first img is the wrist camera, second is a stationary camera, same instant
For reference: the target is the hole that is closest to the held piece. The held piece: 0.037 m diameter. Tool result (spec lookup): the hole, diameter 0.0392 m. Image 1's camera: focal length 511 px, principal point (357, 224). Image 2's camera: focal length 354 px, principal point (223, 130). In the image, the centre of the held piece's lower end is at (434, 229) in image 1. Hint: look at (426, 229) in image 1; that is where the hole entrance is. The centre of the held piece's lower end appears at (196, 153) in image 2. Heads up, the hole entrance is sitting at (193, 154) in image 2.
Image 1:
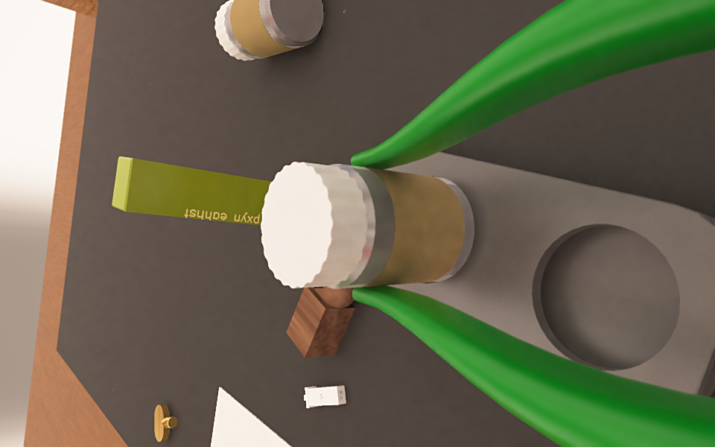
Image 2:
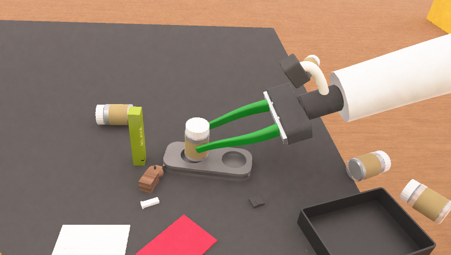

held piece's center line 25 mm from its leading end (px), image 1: (384, 227)
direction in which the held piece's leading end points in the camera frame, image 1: [0.75, 0.03, 0.66]
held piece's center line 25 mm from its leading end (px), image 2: (196, 142)
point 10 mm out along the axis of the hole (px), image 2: (193, 149)
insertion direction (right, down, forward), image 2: [-0.07, 0.79, 0.61]
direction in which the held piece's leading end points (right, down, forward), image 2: [-0.08, 0.75, 0.66]
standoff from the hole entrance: 1.3 mm
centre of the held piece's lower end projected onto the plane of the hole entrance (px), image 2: (196, 154)
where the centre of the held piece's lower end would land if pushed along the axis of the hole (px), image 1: (437, 229)

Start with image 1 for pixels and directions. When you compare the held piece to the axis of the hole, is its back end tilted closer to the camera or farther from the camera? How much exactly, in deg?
0°

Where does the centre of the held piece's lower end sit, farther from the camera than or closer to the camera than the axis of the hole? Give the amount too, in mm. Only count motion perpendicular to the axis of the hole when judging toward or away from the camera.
5.1 mm closer

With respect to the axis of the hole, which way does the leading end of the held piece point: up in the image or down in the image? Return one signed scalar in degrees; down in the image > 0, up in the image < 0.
-4
